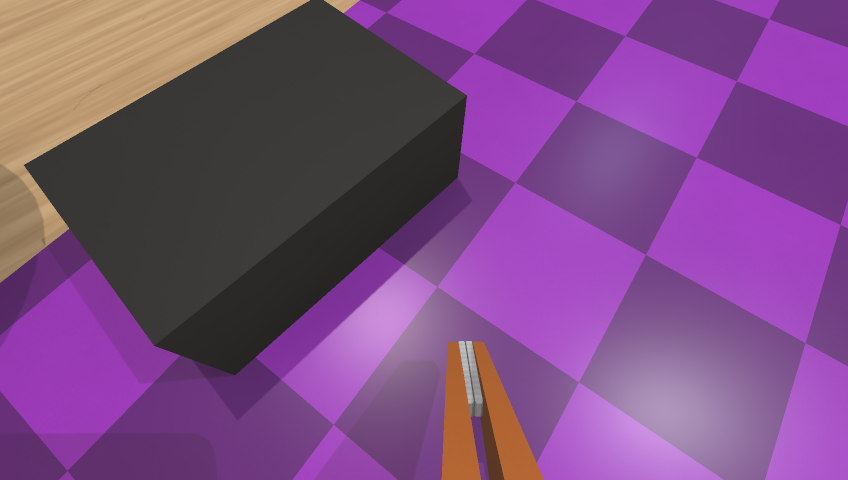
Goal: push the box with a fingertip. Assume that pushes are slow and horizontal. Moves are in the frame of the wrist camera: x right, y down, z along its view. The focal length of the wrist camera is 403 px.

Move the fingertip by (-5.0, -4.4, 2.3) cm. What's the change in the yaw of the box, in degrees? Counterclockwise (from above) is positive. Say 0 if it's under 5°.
0
